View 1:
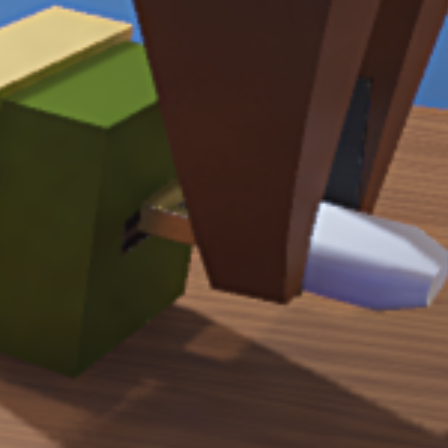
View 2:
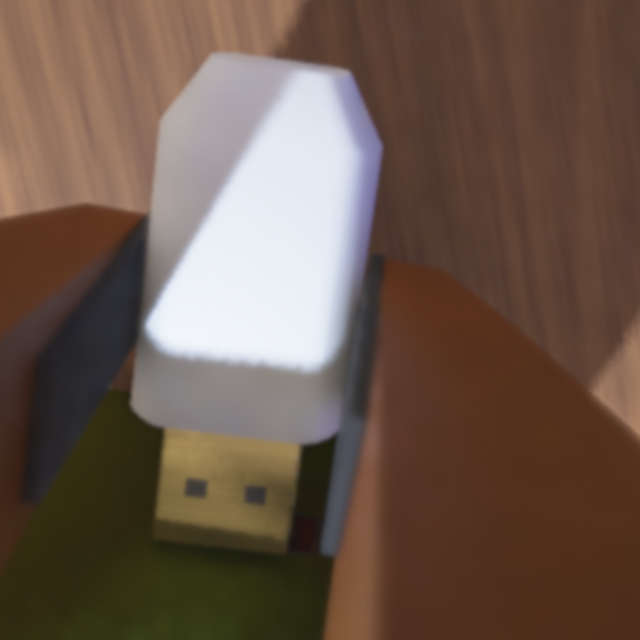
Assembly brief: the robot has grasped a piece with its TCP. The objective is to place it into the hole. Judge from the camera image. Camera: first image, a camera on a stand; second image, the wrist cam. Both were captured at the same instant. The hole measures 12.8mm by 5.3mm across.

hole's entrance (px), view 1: (143, 224)
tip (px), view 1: (154, 203)
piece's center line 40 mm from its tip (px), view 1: (410, 272)
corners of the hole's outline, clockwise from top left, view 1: (126, 220), (163, 196), (159, 227), (121, 252)
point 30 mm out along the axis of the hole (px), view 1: (327, 279)
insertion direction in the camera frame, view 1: [-0.83, -0.34, 0.45]
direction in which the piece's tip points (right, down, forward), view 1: [-0.86, -0.32, 0.40]
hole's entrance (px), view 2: (250, 524)
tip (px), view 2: (223, 533)
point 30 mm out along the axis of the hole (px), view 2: (307, 227)
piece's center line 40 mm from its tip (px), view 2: (275, 111)
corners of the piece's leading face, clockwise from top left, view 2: (164, 511), (291, 526), (285, 556), (151, 541)
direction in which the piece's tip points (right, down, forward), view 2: [-0.15, 0.97, 0.17]
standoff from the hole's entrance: 0 mm
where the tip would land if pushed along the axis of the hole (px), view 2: (222, 538)
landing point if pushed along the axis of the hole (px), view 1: (151, 202)

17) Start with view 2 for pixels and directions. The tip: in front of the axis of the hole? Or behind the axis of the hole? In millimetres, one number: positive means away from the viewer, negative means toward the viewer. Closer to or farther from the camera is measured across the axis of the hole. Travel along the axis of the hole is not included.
-3

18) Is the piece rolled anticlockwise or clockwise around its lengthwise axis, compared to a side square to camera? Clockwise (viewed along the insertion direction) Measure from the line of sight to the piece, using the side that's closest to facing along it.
clockwise

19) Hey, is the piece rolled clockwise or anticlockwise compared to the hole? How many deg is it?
anticlockwise, 2.1°

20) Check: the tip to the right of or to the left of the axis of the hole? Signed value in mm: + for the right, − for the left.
-2

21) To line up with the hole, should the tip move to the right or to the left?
right
